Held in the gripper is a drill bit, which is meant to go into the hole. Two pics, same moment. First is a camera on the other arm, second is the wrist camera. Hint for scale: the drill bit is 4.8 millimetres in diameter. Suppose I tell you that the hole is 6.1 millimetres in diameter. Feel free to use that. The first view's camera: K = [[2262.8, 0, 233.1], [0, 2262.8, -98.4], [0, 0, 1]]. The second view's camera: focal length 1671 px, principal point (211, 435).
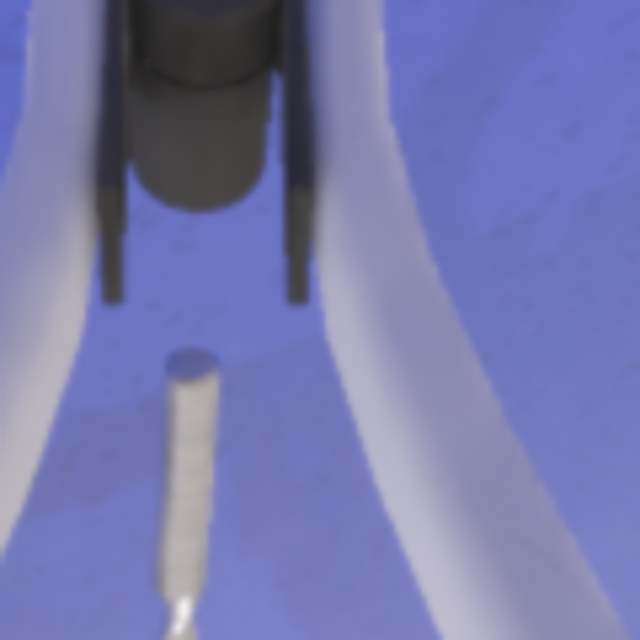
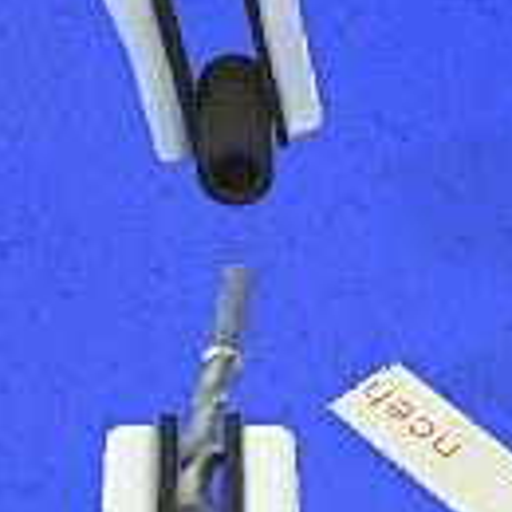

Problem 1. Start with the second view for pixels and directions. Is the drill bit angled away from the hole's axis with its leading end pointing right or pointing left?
right
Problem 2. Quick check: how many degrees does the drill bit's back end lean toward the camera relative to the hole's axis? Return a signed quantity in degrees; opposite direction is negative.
17
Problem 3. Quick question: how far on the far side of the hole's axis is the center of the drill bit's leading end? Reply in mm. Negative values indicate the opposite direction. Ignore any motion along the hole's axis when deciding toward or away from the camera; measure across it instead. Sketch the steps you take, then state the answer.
The second view: leading end at (238, 280), hole at (235, 176)
The first view: leading end at (193, 362), hole at (197, 157)
Let g be the gap along the axis, d the offset away from the second view's camera, and s the offset to the right in the second view
s ≈ 0.0 mm
In the second view it looks 12.6 mm out along the axis: 0.56 g + 0.83 d = 12.6
In the first view it looks 17.1 mm out along the axis: 0.56 g - 0.81 d - 0.2 s = 17.1
Solving: g = 26.6 mm, d = -2.7 mm
=> -2.7
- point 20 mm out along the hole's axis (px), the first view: (189, 293)
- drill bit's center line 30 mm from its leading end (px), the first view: (176, 606)
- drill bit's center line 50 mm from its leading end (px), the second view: (202, 463)
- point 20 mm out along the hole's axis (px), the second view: (238, 265)
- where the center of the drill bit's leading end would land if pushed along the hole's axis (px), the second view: (235, 159)
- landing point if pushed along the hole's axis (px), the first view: (204, 188)
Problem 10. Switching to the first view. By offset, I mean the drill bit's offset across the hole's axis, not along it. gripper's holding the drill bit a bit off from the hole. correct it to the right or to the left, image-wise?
to the left
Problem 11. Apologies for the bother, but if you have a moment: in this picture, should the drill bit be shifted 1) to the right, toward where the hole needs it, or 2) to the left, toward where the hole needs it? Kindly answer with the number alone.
2
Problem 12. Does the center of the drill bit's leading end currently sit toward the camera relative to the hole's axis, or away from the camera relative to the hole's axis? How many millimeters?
toward, 2.7 mm
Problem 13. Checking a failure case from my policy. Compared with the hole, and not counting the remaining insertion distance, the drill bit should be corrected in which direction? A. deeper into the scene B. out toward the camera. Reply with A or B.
A
